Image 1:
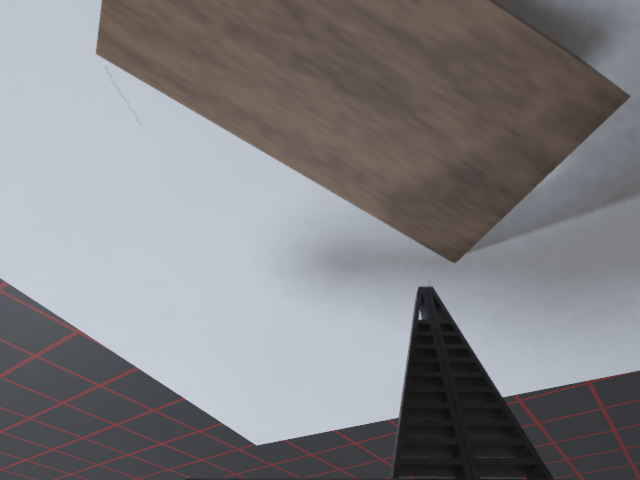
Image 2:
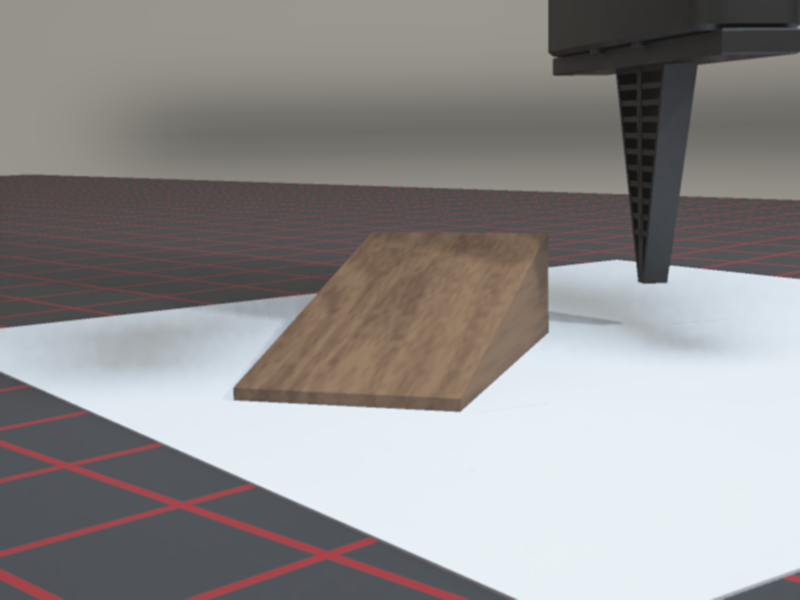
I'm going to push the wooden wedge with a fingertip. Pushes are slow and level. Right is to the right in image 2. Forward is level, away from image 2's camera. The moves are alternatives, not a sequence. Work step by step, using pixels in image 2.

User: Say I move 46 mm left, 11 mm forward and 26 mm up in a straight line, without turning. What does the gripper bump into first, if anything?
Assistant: Path of the gripper's tip: (652, 282) to (492, 194)
Height above the table: 13 mm to 39 mm
Nothing is in the way.
Answer: Nothing

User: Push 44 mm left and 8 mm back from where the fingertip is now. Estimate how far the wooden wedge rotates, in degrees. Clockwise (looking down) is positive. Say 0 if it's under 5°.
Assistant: Center of mass: (425, 316)
Path: (652, 282) to (502, 289)
Looking along the push, its line passes 21 mm right of the center of mass.
Pushing on the right turns it counterclockwise.
Answer: -9

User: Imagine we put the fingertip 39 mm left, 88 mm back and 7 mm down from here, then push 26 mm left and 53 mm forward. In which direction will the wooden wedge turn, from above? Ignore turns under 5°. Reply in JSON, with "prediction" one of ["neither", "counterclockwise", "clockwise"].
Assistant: Center of mass: (425, 316)
Path: (554, 368) to (430, 332)
The line of the push goes through the center of mass.
The fingertip meets that side 46° from head-on, so it slides along it, and the force ends up left of the center of mass.
That turns it clockwise.
Answer: {"prediction": "clockwise"}

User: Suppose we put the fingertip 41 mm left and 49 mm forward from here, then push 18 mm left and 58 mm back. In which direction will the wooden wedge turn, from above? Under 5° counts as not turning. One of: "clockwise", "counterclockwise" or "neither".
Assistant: Center of mass: (425, 316)
Path: (497, 266) to (450, 290)
The line of the push goes through the center of mass.
That leaves almost no lever to turn it.
Answer: neither

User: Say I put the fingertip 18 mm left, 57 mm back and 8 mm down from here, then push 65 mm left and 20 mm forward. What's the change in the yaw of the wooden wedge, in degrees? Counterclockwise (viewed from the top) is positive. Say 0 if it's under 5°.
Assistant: Center of mass: (425, 316)
Path: (627, 344) to (365, 335)
Looking along the push, its line passes 9 mm left of the center of mass.
Pushing on the left turns it clockwise.
Answer: -28
